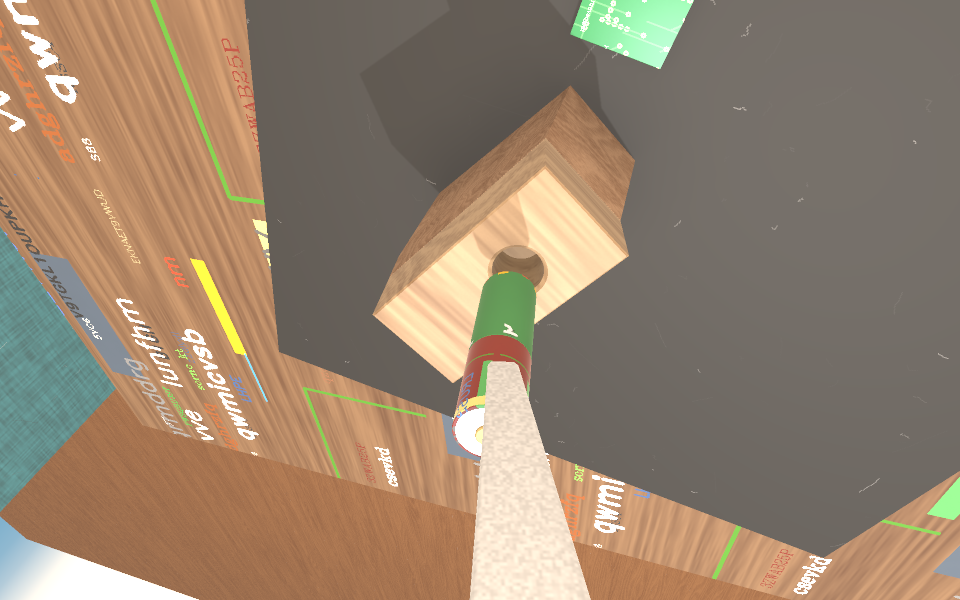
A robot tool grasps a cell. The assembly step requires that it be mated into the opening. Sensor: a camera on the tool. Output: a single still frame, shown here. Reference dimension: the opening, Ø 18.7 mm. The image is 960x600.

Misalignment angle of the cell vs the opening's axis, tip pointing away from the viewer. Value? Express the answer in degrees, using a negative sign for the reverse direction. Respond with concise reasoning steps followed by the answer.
Tip at (509, 294)
30 mm back along its center line: (501, 348)
If it were straight, that would be at (503, 346)
The difference has a component of 1.6 px away from the viewer
At about 2.78 px/mm, that's 1.6 / 2.78 = 0.6 mm
Its rear end leans asin(0.6 / 30) = 1° that way, so its tip points toward the viewer
Final answer: -1
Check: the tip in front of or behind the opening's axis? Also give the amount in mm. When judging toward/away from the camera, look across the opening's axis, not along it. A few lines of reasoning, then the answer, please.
Tip at (509, 294), opening at (517, 272)
Gap along the axis ≈ 16.2 mm
Pushed straight in, it lands at (511, 271)
Its miss has a component of 0.1 px toward the viewer
Scale that way ≈ 2.46 px/mm
Offset = 0.1 / 2.46 = 0.0 mm
Final answer: 0.0 mm
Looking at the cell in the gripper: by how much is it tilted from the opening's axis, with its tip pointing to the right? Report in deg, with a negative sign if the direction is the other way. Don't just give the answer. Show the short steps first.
Tip at (509, 294)
30 mm back along its center line: (501, 348)
If it were straight, that would be at (503, 346)
The difference has a component of 2.1 px to the left
At about 3.42 px/mm, that's 2.1 / 3.42 = 0.6 mm
Its rear end leans asin(0.6 / 30) = 1° that way, so its tip points to the right
Final answer: 1
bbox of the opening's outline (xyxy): [491, 248, 543, 294]
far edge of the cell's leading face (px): (506, 317)
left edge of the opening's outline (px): (491, 269)
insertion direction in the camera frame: [0.10, -0.52, 0.85]
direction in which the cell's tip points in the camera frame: [0.13, -0.53, 0.84]
